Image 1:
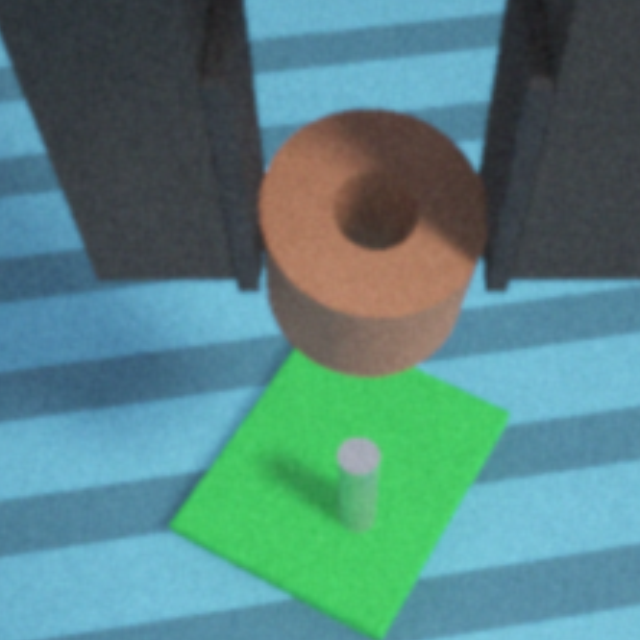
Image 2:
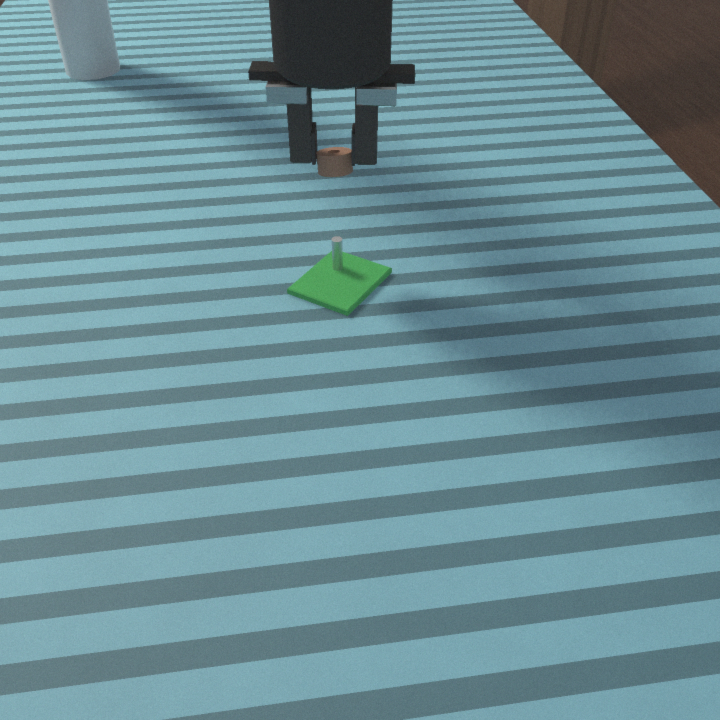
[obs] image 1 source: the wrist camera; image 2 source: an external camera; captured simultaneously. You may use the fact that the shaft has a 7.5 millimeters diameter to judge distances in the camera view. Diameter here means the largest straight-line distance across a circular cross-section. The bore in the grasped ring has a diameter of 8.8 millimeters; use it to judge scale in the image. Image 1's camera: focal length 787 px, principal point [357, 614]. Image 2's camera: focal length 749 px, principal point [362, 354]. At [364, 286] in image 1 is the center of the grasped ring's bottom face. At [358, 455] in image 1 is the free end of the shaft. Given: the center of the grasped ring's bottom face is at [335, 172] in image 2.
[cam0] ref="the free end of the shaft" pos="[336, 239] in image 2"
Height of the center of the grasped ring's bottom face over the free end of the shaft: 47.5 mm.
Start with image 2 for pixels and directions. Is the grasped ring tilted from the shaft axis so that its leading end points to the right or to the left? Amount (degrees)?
right, 3°

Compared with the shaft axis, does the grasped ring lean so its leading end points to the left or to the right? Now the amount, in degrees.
right, 3°

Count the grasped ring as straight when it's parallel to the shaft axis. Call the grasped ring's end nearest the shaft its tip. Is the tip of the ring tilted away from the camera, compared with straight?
No

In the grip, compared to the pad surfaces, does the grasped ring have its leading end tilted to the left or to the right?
right

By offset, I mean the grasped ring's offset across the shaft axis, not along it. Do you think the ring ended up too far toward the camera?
No

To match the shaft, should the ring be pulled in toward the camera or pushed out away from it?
Pulled in

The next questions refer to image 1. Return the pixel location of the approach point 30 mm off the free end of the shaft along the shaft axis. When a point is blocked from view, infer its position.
[361, 343]

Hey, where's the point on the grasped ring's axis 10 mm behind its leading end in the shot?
[372, 232]

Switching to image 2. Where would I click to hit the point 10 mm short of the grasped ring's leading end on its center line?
[334, 157]

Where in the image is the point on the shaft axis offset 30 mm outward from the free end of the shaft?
[335, 200]

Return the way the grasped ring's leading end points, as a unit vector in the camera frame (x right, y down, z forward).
[0.06, 0.87, 0.49]

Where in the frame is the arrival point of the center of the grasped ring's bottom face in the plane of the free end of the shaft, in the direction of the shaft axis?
[337, 234]

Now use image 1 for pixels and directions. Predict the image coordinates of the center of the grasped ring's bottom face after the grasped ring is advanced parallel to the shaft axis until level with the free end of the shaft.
[358, 484]
